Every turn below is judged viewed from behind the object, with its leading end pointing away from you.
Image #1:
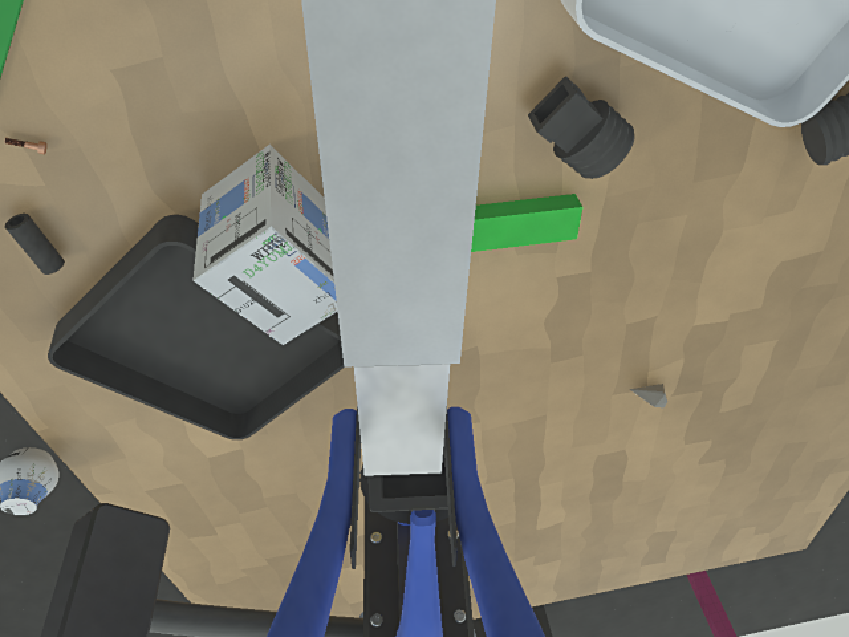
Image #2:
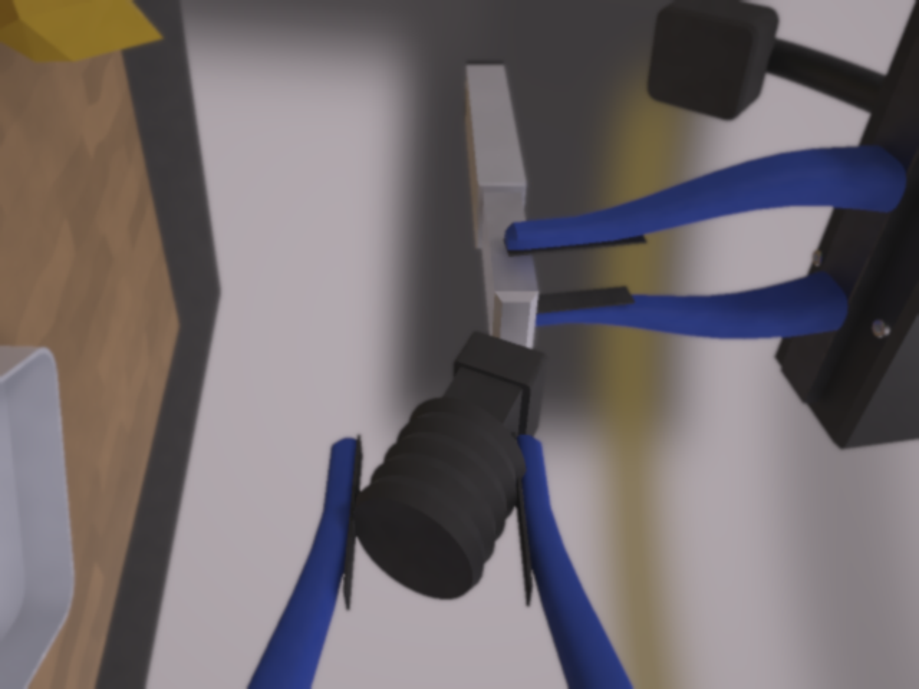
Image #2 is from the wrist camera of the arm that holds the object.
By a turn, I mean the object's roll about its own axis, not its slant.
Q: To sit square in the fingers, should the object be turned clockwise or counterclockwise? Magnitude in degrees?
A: clockwise, 1°
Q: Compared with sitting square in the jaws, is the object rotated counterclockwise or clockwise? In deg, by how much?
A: counterclockwise, 1°
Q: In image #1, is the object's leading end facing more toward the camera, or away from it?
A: toward
